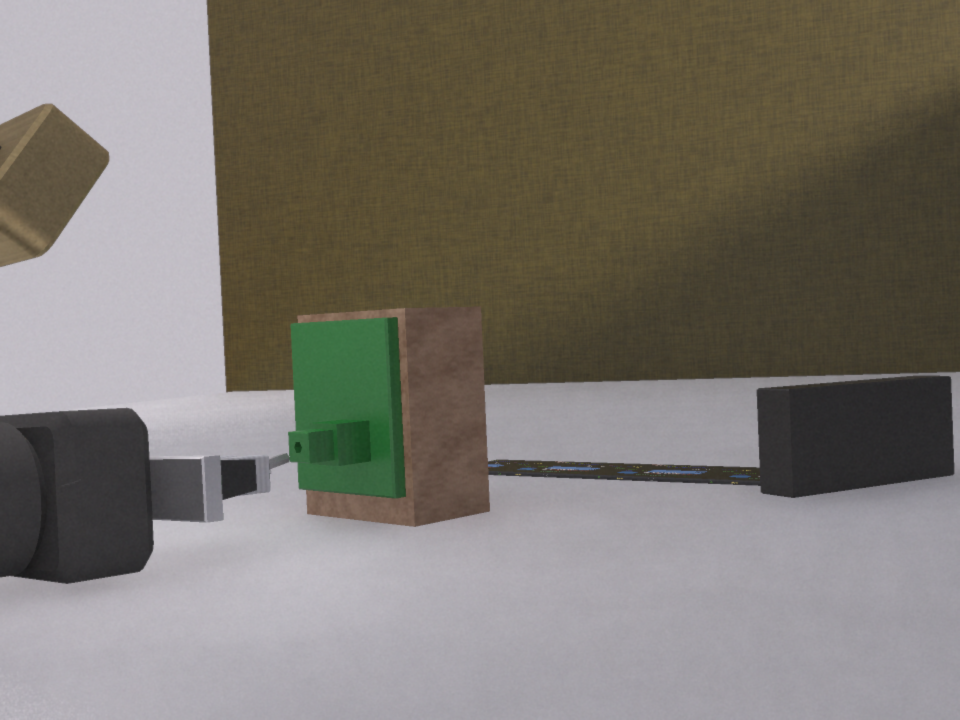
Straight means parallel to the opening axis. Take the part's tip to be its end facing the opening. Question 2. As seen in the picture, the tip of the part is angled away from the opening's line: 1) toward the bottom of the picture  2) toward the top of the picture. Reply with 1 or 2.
2
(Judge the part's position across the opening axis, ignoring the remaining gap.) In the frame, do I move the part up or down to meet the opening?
up
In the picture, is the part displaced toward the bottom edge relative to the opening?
Yes
